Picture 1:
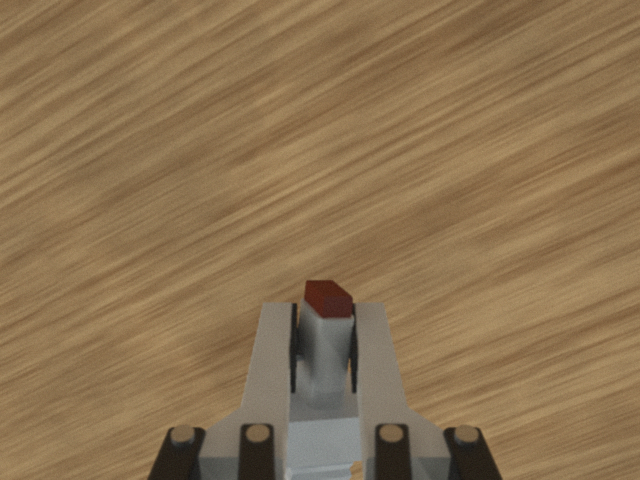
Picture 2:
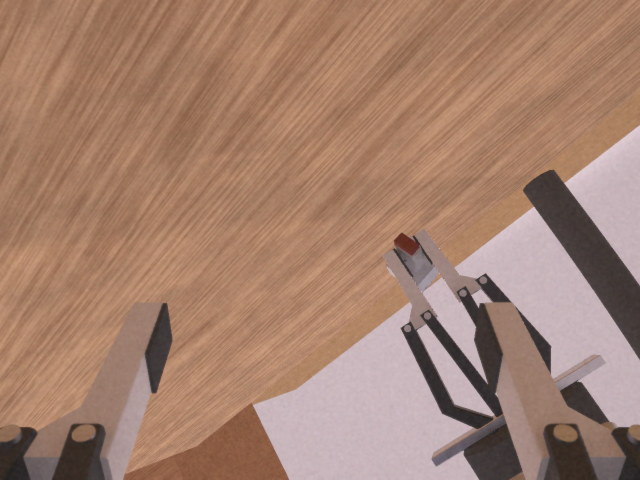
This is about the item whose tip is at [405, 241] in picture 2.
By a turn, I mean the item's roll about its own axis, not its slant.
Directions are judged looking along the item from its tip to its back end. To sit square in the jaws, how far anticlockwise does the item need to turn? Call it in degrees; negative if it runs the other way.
-19
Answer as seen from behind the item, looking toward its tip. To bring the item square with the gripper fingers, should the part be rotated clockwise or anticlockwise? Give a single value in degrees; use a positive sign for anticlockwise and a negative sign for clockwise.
+19
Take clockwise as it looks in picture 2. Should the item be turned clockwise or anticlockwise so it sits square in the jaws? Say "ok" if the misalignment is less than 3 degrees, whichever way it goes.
Clockwise
